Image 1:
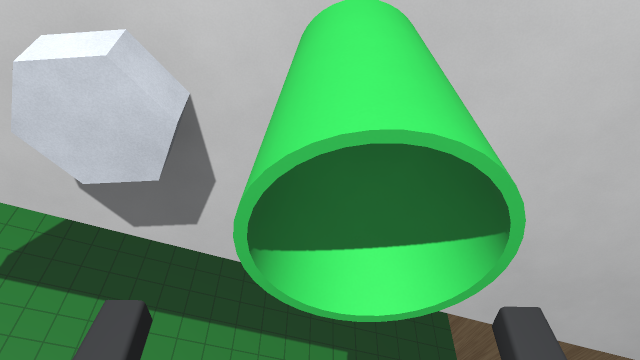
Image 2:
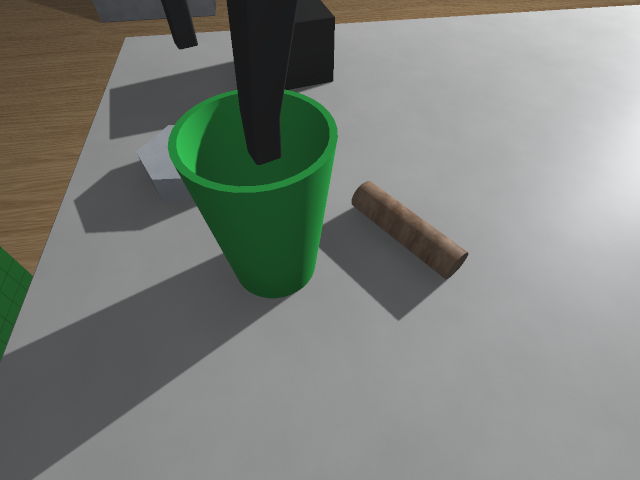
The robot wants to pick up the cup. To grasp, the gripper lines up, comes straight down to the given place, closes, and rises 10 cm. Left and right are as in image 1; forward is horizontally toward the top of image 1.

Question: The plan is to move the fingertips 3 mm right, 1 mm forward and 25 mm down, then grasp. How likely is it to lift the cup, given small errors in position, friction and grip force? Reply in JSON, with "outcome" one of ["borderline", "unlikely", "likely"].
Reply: {"outcome": "unlikely"}

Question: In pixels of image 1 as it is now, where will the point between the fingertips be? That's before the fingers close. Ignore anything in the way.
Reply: [332, 234]
